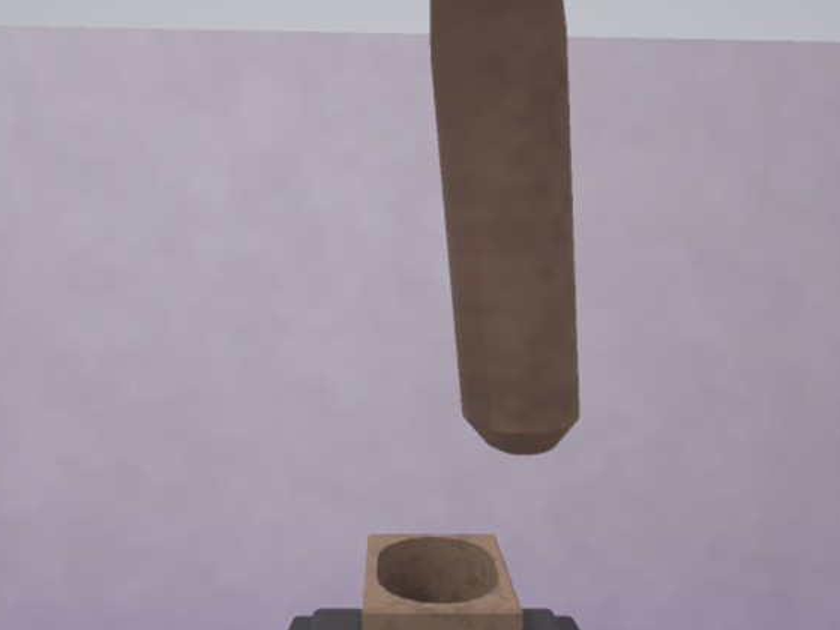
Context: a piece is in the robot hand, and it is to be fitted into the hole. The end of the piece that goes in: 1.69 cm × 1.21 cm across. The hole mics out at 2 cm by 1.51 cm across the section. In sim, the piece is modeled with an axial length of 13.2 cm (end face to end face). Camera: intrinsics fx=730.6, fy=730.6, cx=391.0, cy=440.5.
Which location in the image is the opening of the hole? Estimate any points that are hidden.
x=436, y=566
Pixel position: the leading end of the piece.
x=520, y=442
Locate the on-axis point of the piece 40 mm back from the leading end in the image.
x=500, y=111
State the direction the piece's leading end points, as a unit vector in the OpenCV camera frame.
[0.12, 0.94, 0.33]
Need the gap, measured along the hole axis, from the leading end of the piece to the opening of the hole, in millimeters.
14.4 mm
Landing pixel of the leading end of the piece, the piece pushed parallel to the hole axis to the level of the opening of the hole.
x=515, y=545
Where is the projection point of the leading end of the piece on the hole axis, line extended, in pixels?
x=438, y=457
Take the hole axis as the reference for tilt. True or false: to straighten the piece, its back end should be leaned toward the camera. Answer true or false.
false
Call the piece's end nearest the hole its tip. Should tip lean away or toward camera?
toward
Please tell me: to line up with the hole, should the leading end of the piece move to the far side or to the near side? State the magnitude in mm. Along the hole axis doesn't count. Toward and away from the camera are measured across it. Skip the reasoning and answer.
Near side, 8.4 mm
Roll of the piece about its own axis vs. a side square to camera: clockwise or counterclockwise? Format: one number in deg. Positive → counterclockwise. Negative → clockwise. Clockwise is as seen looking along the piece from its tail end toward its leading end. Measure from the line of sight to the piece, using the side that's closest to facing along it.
36
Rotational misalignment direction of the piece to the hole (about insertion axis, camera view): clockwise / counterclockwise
counterclockwise
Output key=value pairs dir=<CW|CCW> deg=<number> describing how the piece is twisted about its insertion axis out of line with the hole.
dir=CCW deg=27
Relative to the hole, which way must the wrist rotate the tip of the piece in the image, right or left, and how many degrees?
Left, 6 degrees
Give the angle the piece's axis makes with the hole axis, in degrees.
8 deg
